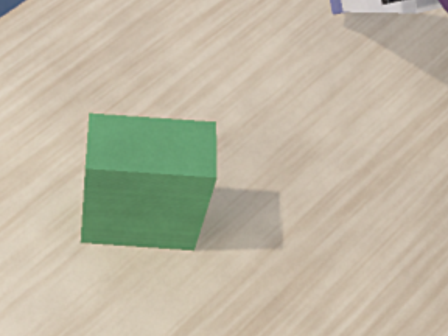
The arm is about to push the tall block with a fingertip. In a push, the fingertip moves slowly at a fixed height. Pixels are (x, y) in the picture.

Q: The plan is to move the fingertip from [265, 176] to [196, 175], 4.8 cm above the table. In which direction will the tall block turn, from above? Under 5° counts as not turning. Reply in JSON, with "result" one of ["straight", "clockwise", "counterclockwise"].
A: {"result": "straight"}
